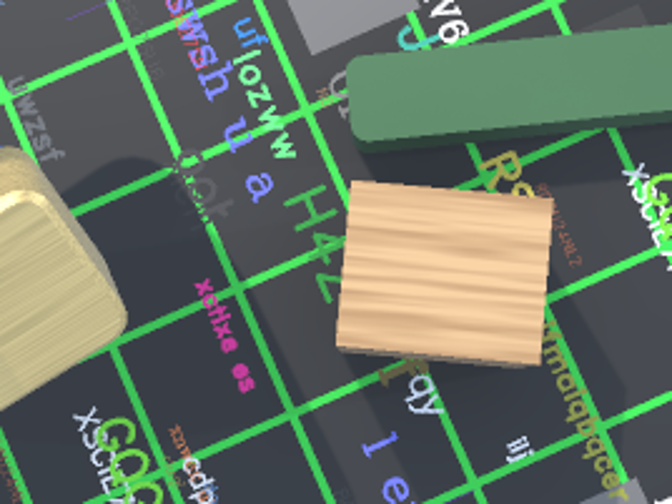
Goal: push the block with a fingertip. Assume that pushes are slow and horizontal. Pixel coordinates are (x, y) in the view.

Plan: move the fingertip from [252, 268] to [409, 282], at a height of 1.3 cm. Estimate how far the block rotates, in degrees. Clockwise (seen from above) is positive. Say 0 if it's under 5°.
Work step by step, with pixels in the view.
In the view, it goes mostly right.
The center of mass is at [439, 280]. Projected to the push's height, it's at [436, 285].
The push's line passes through the center of mass.
Pushing right, through the center of mass, slides it with almost no turn.
Answer: 0
